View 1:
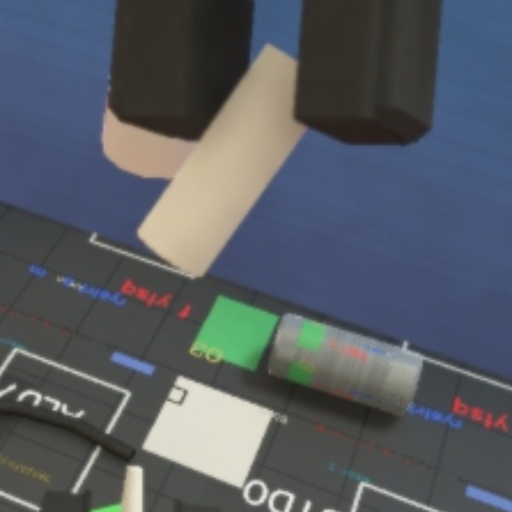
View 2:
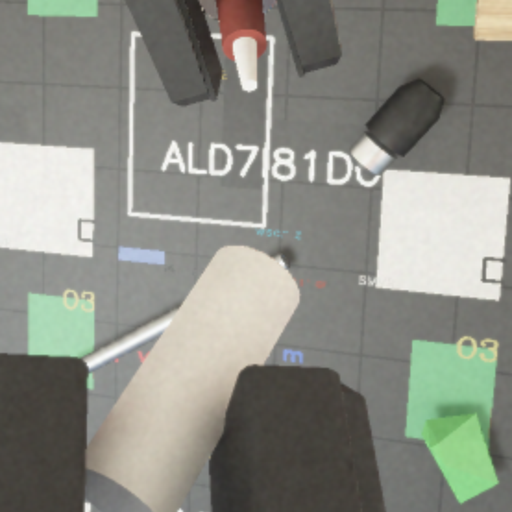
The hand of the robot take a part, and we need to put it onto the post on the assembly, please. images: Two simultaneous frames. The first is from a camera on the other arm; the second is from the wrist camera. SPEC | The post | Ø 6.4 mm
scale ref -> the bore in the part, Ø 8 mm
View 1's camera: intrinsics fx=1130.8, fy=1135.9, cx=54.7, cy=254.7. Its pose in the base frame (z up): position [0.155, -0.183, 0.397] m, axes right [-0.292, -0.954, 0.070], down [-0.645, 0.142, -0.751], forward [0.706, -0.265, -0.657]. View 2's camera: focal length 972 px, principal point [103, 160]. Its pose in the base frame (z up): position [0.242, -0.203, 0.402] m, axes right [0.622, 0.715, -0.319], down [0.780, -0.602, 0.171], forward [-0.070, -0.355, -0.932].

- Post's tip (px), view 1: [135, 468]
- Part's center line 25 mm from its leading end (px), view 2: [138, 468]
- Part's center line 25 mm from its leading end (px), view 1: [282, 92]
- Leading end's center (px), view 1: [168, 255]
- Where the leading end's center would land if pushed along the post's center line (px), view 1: [150, 467]
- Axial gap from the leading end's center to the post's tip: 27.5 mm
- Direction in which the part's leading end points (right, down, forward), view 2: [0.53, -0.65, 0.54]

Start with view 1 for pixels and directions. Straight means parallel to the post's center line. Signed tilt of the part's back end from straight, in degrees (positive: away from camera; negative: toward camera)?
-11°

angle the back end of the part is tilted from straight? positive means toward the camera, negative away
+11°

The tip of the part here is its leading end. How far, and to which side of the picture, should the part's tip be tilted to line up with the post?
30° to the right

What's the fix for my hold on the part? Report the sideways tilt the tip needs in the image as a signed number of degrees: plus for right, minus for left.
30°
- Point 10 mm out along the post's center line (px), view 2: [257, 144]

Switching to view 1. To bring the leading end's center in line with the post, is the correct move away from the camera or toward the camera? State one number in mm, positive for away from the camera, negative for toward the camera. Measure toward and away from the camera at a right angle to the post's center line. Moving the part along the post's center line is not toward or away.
-1.4

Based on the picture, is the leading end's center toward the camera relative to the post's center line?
No
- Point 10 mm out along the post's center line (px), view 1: [141, 390]
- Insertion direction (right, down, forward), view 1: [-0.08, 1.00, -0.01]
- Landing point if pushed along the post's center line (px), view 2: [237, 97]
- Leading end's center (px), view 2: [257, 277]
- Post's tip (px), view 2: [249, 85]
